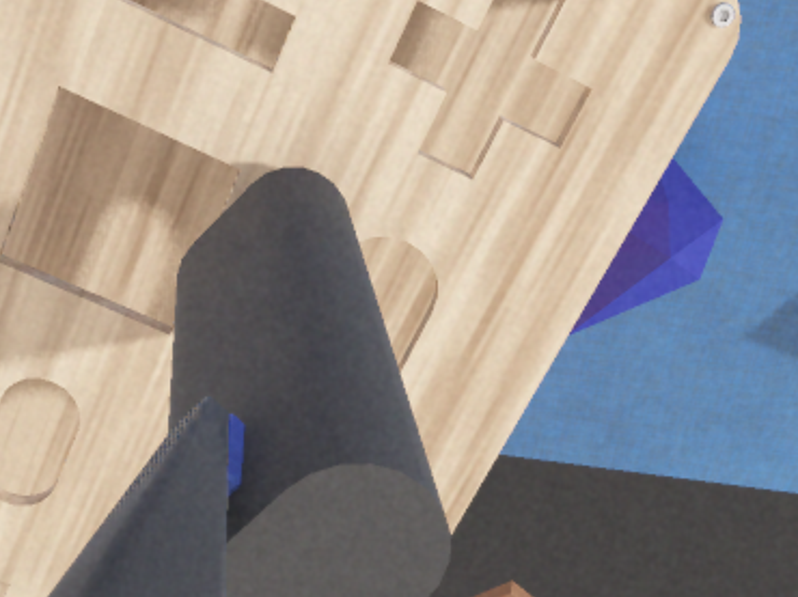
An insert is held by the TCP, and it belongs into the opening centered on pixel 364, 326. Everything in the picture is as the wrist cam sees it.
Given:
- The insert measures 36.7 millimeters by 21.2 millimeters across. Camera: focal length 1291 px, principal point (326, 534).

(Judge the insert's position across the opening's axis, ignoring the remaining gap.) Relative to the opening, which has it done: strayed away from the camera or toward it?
toward

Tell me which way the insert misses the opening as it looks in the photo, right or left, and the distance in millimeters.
Left, 19.1 millimeters

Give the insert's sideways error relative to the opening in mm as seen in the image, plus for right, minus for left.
-19.1 mm

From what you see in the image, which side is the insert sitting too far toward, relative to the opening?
The left

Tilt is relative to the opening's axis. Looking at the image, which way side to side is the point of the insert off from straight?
Left

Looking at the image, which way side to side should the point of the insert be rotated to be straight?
Right

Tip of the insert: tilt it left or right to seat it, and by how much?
Right by 4°

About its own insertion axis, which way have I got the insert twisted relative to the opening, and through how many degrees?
Clockwise, through 21 degrees.

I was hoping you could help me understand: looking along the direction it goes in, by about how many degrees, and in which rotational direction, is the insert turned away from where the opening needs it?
21° clockwise

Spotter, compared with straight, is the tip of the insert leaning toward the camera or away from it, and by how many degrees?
Toward the camera, 2°

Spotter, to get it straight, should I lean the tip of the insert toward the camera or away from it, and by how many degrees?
Away from the camera, 2°
